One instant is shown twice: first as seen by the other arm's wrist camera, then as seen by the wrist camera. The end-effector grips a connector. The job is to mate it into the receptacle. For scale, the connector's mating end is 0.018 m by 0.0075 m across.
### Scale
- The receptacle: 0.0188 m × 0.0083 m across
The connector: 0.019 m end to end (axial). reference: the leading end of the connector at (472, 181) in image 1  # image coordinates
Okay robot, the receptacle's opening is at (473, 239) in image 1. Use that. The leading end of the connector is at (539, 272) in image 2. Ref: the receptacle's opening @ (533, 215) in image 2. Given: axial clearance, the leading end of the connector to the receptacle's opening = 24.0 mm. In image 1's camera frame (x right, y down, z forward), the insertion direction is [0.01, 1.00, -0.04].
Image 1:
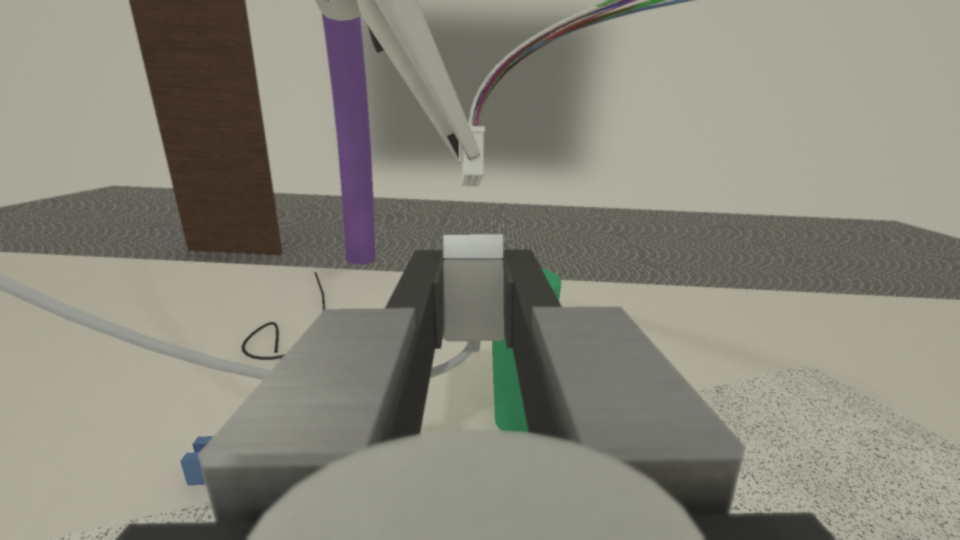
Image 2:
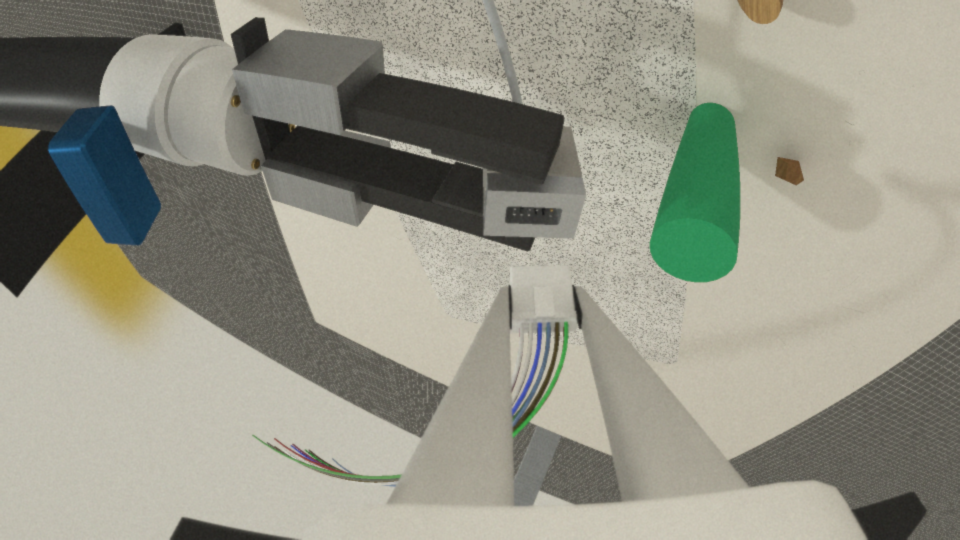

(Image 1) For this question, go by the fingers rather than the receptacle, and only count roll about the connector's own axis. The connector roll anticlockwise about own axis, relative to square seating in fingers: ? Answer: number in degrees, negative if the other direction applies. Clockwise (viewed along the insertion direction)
0

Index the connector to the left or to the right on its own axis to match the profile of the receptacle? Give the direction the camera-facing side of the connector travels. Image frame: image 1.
left
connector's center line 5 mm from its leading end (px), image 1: (472, 168)
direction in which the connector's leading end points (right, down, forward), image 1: [0.01, 1.00, -0.04]
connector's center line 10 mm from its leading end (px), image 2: (541, 299)
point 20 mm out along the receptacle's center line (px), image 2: (537, 262)
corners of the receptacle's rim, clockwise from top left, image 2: (506, 206), (562, 208), (558, 225), (504, 223)
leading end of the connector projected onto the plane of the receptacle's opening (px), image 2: (533, 215)
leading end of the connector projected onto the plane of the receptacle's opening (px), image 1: (472, 239)
